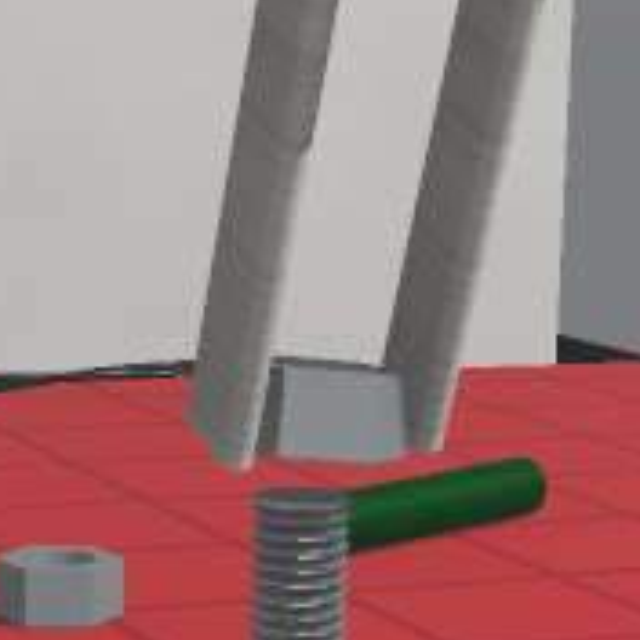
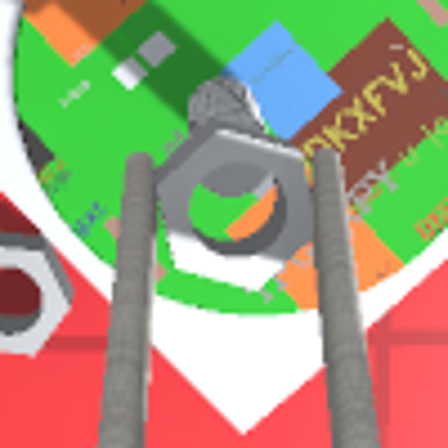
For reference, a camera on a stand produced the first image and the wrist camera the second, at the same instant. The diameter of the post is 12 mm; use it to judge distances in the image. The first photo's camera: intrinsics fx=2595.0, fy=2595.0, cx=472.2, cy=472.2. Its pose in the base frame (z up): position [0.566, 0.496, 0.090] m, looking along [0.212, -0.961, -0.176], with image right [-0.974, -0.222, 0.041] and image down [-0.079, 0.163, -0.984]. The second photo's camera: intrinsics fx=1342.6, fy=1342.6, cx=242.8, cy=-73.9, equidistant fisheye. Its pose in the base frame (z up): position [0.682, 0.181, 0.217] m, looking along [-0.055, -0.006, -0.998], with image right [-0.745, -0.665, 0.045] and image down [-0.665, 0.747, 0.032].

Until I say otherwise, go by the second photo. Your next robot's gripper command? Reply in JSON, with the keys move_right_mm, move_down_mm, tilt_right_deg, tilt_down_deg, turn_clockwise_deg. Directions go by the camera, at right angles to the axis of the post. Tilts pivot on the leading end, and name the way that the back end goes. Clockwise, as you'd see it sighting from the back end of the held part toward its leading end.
{"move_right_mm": 0.5, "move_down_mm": -4.0, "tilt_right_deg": -5, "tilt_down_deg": 2, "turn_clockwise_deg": 0}
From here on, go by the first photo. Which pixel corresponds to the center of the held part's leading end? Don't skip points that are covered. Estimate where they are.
(313, 451)
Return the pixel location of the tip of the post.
(301, 494)
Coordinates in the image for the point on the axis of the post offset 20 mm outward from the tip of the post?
(306, 327)
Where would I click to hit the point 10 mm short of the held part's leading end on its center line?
(322, 367)
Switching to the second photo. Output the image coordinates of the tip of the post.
(231, 157)
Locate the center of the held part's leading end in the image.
(228, 194)
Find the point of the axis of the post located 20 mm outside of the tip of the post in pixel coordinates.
(236, 189)
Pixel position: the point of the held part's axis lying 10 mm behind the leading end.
(238, 210)
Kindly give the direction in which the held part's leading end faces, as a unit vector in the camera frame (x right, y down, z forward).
[-0.13, 0.00, 0.99]
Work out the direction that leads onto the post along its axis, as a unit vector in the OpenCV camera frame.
[-0.04, -0.03, 1.00]
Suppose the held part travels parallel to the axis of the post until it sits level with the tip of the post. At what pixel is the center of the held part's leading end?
(227, 185)
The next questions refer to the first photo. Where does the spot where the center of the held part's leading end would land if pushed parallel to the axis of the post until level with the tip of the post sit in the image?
(312, 501)
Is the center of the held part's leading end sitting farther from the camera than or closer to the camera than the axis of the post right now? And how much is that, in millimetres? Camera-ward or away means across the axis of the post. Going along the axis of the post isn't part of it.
Closer, 3.8 mm
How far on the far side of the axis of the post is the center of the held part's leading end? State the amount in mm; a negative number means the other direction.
-3.8
